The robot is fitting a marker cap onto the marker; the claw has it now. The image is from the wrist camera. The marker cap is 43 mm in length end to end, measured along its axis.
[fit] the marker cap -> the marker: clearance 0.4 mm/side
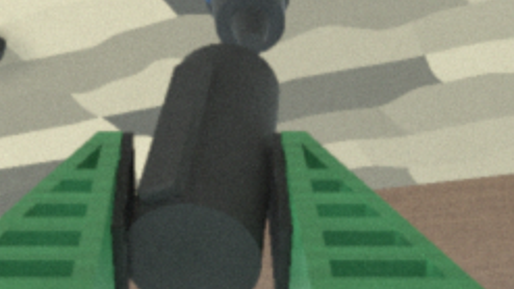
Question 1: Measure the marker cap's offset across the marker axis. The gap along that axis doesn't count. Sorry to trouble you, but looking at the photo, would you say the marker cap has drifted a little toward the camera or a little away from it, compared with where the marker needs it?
away
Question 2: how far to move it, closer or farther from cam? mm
closer, 2.9 mm
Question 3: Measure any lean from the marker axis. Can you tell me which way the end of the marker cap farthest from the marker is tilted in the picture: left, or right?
Left
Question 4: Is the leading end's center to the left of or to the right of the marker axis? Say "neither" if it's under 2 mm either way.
Left
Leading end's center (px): [225, 90]
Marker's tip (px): [252, 44]
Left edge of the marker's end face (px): [240, 45]
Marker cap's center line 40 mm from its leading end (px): [194, 245]
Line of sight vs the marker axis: 27.2 deg
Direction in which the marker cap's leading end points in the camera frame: [0.12, -0.54, 0.83]
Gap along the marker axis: 10.0 mm
